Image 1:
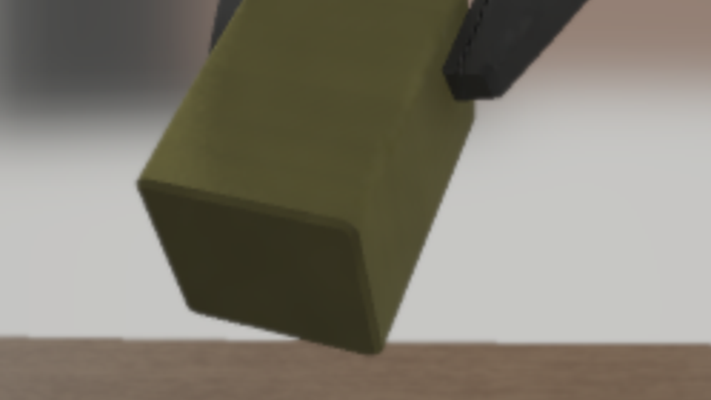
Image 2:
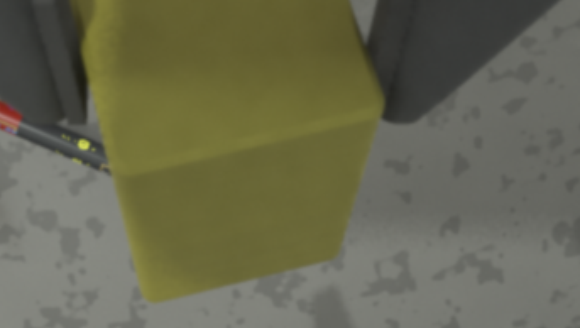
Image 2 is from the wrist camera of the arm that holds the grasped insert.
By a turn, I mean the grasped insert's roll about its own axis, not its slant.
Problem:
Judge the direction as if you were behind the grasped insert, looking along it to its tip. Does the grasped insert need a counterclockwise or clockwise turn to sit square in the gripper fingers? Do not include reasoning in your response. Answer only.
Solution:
Clockwise

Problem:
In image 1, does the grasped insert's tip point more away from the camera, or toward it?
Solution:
Toward

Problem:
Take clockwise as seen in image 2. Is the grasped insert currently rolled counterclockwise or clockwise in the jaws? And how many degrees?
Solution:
Counterclockwise, 15°
